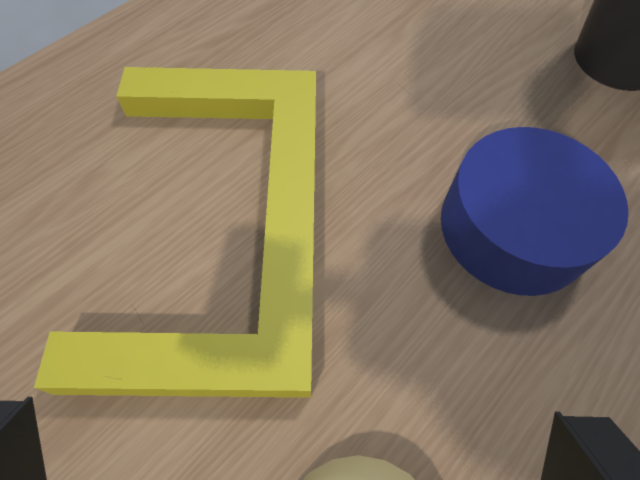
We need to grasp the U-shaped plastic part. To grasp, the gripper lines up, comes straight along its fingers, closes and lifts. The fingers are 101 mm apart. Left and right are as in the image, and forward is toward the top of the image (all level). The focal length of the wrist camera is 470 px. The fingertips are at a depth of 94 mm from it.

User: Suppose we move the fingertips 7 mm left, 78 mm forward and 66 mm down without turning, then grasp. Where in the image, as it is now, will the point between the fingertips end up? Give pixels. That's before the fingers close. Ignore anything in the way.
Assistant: (285, 249)

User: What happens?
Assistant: It's held firmly, and lifts cleanly.

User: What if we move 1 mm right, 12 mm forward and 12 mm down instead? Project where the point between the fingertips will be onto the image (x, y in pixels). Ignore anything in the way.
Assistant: (302, 395)

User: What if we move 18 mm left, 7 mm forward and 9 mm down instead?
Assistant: (216, 418)

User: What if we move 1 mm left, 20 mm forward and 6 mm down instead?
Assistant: (293, 353)

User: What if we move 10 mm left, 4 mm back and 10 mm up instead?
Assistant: (234, 470)
